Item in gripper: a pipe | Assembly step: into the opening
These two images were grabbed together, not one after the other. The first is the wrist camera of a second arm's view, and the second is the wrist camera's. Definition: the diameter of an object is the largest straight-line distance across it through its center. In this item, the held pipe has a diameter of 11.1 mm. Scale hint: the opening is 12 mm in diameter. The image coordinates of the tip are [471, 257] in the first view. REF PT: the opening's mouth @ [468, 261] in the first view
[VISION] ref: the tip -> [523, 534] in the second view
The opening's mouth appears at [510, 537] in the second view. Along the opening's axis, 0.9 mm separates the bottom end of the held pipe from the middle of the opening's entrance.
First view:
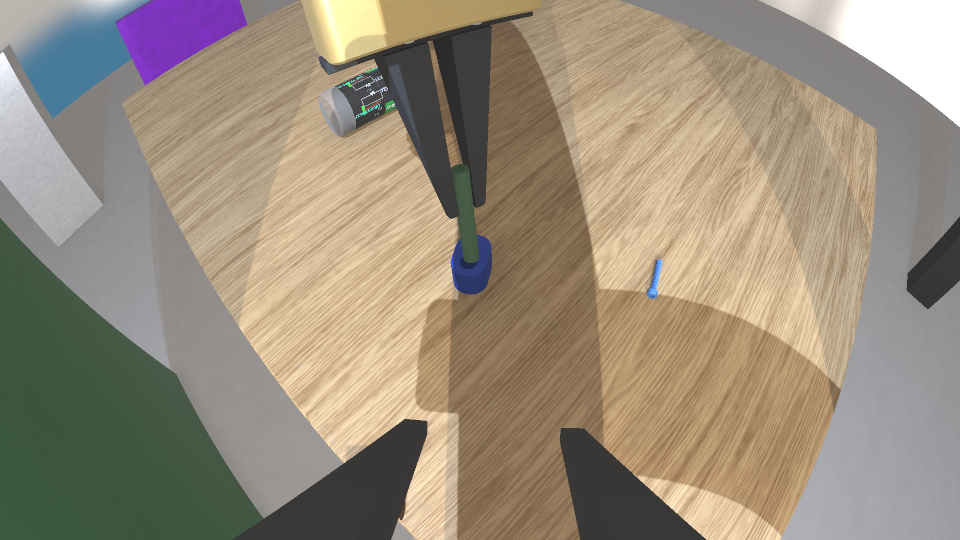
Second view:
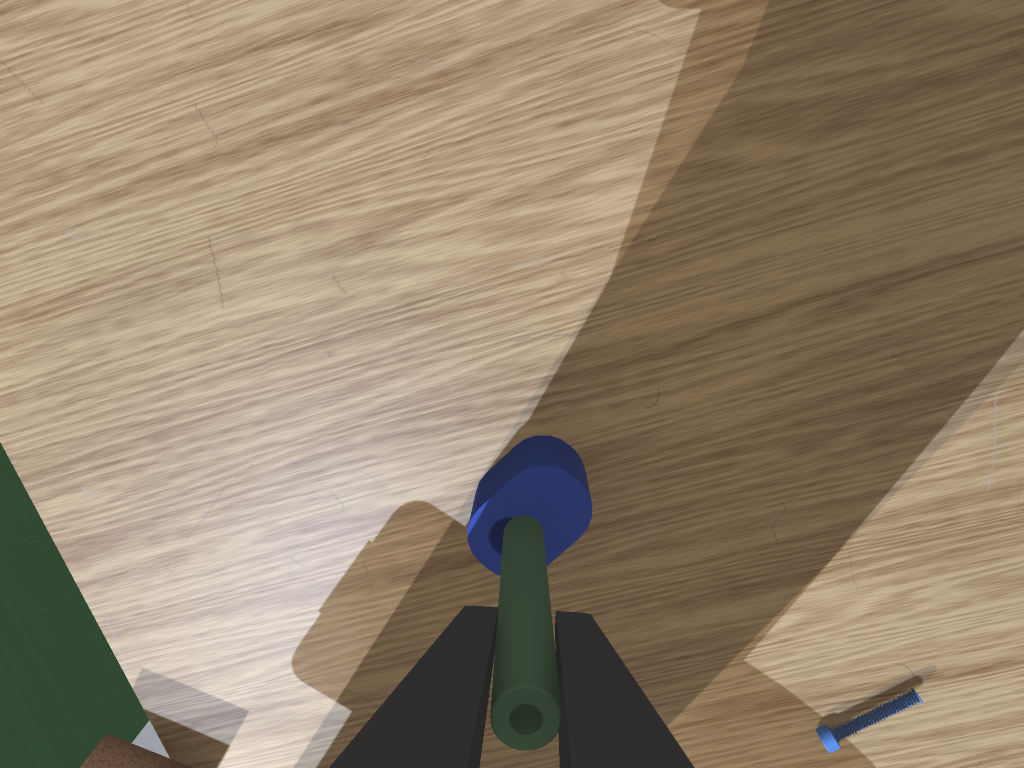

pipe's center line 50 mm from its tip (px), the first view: [463, 201]
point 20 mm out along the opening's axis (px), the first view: [466, 244]
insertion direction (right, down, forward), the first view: [0.03, 0.57, 0.82]
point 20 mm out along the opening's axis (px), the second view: [507, 578]
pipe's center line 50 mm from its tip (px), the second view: [524, 632]
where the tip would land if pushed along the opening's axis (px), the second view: [523, 533]
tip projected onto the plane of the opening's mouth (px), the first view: [471, 258]
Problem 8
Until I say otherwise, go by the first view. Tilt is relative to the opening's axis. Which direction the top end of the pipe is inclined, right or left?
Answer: It is inclined to the left.
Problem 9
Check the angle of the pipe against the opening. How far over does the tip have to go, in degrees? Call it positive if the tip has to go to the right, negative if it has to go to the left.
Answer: -2°
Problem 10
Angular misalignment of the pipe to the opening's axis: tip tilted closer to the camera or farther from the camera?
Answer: closer
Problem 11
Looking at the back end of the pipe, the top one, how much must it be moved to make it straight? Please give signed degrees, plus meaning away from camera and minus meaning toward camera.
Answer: -7°
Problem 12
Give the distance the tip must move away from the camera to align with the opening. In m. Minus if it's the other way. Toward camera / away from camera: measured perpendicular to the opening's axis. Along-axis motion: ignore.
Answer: -0.0029
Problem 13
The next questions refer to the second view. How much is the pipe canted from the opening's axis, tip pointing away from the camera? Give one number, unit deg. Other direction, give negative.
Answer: 8
